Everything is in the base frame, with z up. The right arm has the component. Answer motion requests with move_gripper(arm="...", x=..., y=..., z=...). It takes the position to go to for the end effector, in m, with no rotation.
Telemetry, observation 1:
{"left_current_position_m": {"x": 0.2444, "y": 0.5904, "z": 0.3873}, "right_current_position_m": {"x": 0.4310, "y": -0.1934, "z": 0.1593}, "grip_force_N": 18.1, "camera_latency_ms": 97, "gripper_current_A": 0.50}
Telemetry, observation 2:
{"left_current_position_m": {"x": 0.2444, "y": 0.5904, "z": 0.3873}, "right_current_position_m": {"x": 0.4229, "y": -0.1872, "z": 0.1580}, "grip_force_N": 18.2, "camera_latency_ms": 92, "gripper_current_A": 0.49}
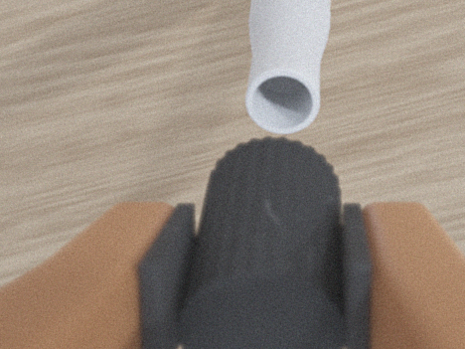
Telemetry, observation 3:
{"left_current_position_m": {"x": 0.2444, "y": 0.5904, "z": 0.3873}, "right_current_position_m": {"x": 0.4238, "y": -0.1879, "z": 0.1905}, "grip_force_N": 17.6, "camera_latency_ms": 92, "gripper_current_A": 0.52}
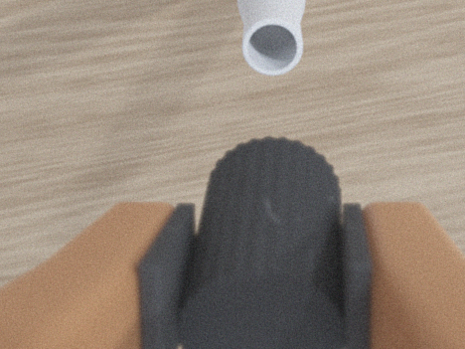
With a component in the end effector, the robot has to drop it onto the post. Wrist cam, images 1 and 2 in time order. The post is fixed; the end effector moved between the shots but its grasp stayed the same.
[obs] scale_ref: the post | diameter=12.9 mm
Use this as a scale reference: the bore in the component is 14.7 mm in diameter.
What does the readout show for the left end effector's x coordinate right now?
0.2444 m
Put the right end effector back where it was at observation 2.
move_gripper(arm="right", x=0.4229, y=-0.1872, z=0.1580)
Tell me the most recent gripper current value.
0.52 A
